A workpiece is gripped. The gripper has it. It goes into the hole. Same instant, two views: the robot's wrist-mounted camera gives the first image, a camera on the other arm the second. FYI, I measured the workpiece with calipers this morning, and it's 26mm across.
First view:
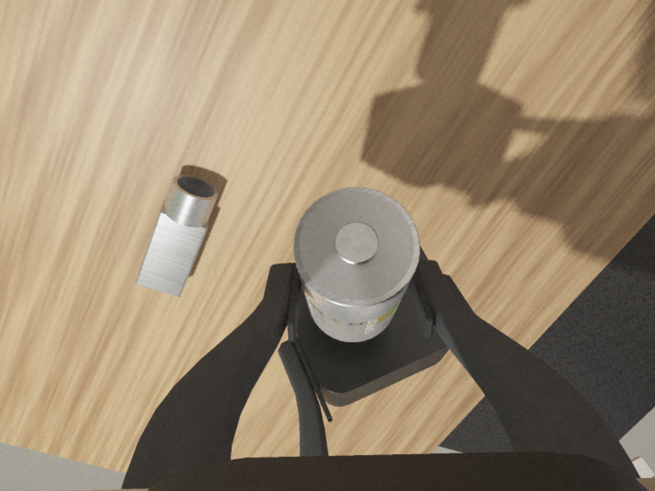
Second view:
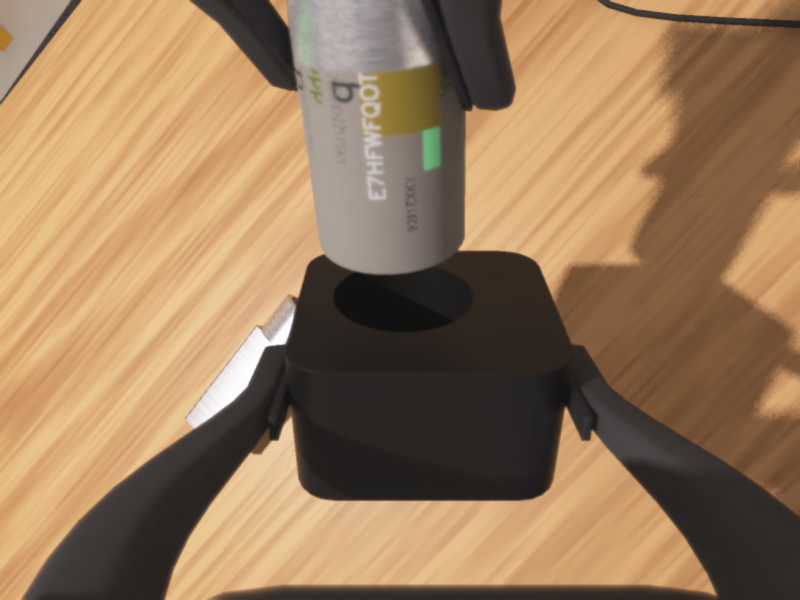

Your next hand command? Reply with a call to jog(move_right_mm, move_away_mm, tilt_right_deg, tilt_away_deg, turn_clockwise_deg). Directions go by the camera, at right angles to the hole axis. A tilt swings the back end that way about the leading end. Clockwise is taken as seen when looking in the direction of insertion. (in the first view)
jog(0.0, 4.2, 0, 6, 0)
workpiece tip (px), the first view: (352, 298)
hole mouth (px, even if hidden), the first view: (352, 299)
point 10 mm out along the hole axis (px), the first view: (352, 289)
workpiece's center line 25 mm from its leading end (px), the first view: (353, 275)
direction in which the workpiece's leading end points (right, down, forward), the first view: [0.03, 0.31, 0.95]
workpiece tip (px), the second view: (392, 236)
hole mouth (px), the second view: (403, 294)
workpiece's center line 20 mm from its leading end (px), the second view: (385, 128)
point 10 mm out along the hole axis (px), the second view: (403, 248)
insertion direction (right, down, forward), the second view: [0.00, 0.87, 0.50]
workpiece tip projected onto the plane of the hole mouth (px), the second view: (392, 303)
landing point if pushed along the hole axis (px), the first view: (351, 312)
